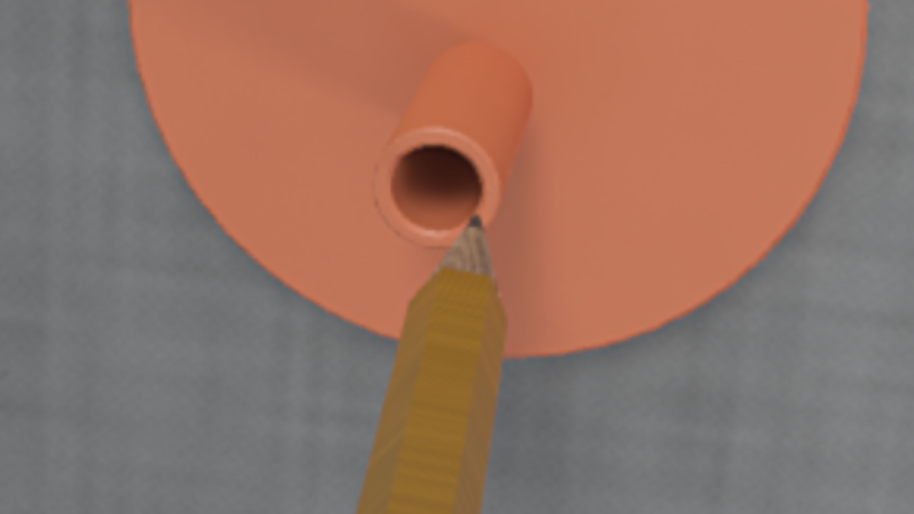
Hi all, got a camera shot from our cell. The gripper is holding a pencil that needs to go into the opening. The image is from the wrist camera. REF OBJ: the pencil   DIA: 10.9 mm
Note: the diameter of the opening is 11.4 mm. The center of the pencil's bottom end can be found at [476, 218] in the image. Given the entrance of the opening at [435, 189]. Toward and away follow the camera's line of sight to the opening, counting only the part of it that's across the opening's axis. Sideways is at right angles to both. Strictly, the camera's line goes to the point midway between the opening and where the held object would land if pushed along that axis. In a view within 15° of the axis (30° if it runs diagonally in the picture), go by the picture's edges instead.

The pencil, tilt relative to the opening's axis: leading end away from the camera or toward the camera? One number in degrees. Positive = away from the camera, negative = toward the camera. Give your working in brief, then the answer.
If it were straight, the pencil would be seen about 24° from end-on
It's seen about 26° from end-on
Its rear end leans 26 - 24 = 2° away from the camera, so its leading end points toward the camera
So: -2
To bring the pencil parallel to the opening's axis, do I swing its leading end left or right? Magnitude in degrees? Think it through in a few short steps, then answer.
Leading end at [476, 218]
50 mm back along its center line: [430, 452]
If it were straight, that would be at [398, 427]
The difference has a component of 39.5 px right
At about 10.72 px/mm, that's 39.5 / 10.72 = 3.7 mm
Its rear end leans asin(3.7 / 50) = 4° that way, so its leading end points left
So: Right, 4°
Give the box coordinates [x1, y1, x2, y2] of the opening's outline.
[389, 146, 481, 232]
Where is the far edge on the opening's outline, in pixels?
[419, 229]
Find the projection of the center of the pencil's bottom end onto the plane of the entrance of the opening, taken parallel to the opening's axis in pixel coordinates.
[483, 199]
